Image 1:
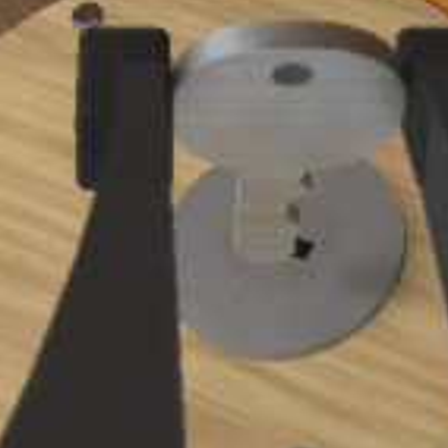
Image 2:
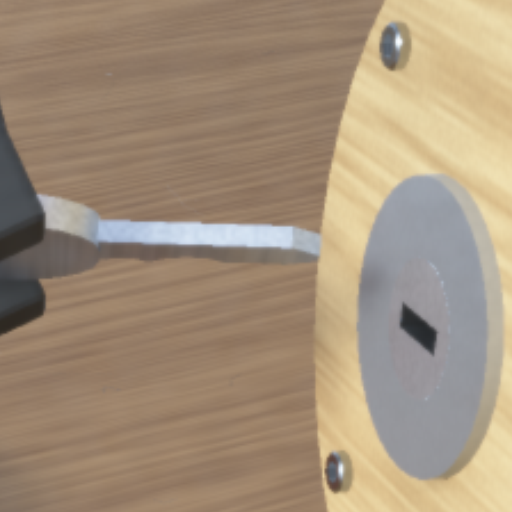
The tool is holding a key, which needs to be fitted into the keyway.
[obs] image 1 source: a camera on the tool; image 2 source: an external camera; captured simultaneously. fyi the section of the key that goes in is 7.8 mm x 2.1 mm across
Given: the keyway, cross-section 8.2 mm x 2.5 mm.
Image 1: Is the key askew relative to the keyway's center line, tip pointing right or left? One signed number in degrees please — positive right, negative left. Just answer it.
-13
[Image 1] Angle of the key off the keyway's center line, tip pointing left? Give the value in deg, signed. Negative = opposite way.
13
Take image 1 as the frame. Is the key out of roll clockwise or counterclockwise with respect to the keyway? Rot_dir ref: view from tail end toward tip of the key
Counterclockwise
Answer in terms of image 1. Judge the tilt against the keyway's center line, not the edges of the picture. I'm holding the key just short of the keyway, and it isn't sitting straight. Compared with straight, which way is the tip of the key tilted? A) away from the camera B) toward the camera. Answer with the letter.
A
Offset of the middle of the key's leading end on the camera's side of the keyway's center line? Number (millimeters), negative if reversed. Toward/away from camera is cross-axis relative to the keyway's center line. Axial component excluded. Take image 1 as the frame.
8.3
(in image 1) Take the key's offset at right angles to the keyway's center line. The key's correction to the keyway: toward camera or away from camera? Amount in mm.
Away from camera, 8.3 mm.
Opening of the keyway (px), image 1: [280, 240]
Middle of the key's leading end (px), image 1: [267, 255]
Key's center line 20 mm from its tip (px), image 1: [278, 163]
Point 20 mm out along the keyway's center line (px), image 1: [241, 133]
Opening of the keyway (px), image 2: [418, 328]
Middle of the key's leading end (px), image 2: [319, 248]
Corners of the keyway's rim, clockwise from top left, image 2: [403, 302], [437, 331], [434, 356], [399, 326]
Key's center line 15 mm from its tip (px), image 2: [163, 243]
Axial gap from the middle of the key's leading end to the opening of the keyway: 9.3 mm
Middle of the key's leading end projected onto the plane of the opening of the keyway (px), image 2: [408, 243]
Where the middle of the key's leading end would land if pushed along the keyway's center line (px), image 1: [285, 303]
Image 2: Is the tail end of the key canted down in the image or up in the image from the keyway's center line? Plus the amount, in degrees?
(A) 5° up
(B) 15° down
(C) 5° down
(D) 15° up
A
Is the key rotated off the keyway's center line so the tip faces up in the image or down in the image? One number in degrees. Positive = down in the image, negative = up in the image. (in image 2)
5
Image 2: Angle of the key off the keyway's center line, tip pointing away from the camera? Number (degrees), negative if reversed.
-17
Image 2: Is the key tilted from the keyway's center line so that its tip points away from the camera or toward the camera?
Toward
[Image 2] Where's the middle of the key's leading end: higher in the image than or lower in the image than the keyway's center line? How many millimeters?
8.3 mm higher
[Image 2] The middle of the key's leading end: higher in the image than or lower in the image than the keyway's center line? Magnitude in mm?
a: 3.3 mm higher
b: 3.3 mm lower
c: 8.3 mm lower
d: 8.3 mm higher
d
